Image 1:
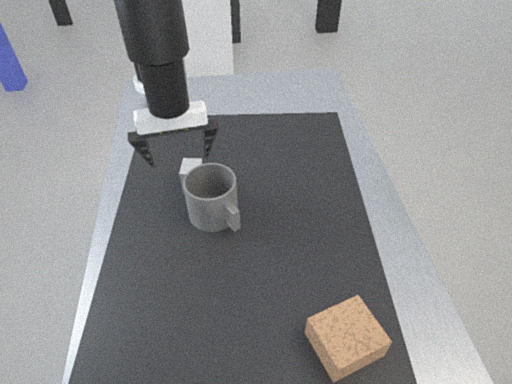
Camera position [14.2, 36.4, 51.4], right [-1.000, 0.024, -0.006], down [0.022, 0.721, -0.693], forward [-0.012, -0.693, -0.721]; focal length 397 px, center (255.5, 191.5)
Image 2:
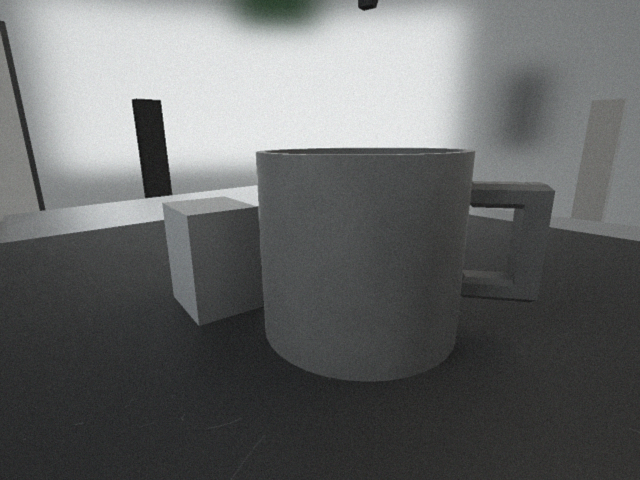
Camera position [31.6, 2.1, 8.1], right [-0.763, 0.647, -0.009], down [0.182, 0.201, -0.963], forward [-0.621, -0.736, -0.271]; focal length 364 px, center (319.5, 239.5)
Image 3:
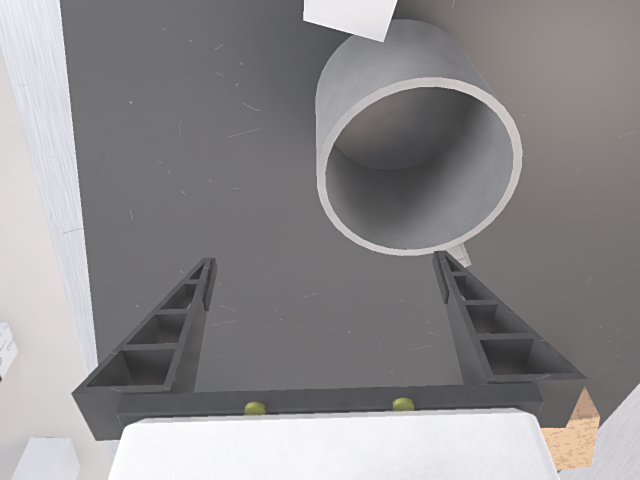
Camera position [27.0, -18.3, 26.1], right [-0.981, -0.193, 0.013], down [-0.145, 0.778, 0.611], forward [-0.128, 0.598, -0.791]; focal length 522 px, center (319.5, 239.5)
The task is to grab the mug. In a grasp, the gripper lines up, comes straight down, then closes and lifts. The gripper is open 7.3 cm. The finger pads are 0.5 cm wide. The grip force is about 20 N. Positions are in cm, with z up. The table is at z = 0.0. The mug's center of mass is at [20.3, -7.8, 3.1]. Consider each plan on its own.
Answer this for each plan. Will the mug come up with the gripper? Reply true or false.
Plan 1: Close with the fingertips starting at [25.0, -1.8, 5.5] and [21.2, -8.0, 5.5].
true
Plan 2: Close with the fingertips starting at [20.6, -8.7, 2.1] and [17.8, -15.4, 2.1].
true
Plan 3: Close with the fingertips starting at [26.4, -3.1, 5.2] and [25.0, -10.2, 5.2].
false
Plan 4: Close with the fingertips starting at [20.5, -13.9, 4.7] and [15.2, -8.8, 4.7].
false
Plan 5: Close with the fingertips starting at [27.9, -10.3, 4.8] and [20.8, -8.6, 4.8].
true
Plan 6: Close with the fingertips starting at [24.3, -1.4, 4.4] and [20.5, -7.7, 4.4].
true
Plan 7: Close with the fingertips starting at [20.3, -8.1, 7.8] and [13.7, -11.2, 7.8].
false
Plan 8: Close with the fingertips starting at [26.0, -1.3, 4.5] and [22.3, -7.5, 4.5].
true
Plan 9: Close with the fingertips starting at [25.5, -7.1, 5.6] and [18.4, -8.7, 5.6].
true
